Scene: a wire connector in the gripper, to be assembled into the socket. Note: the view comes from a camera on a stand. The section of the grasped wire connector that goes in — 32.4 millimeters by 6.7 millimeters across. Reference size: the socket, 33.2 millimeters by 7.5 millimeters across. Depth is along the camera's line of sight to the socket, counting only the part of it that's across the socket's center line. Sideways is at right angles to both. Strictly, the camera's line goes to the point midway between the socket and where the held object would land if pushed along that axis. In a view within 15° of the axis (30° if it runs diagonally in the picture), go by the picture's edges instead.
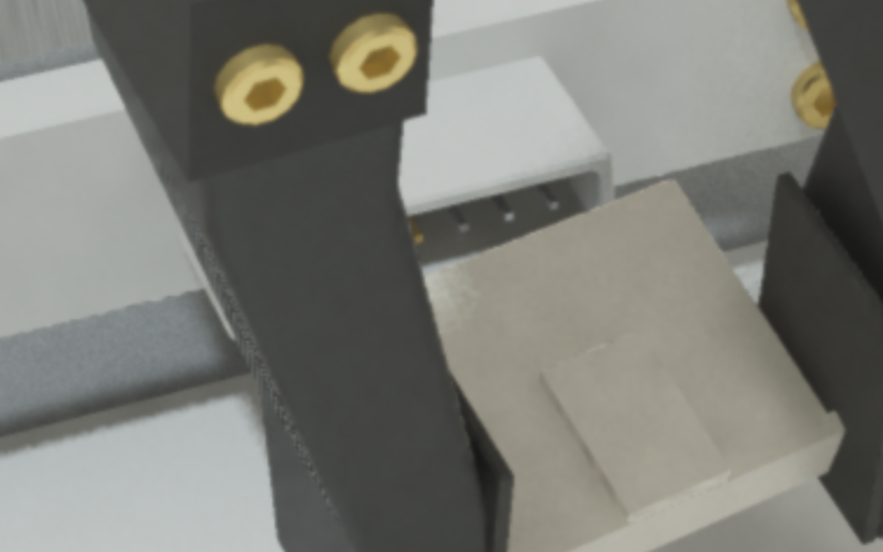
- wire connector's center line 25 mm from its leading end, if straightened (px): (607, 419)
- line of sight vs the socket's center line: 37°
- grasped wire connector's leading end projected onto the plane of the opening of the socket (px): (458, 185)

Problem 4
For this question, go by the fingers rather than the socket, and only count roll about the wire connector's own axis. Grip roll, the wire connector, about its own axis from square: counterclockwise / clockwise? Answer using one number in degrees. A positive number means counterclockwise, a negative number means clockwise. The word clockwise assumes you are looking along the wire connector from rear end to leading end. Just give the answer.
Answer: -1
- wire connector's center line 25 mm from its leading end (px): (653, 494)

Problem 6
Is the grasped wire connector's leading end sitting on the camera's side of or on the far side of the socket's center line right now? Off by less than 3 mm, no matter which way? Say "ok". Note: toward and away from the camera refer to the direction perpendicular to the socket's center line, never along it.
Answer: camera's side

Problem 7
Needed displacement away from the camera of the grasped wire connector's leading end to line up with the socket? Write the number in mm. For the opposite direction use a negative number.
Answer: +3.8
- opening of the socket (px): (424, 247)
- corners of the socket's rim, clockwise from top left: (235, 257), (599, 168), (604, 238), (245, 329)

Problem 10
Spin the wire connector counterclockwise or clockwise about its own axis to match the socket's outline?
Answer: counterclockwise

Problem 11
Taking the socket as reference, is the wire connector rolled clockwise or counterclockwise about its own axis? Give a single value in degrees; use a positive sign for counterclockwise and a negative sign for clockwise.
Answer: -2

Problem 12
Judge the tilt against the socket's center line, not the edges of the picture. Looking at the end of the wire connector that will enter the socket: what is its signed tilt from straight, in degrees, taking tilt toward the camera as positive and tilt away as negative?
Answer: 29°

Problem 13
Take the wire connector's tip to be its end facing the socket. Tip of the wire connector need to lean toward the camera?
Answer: No
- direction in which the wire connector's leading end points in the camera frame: [-0.53, -0.77, 0.36]
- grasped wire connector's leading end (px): (506, 260)
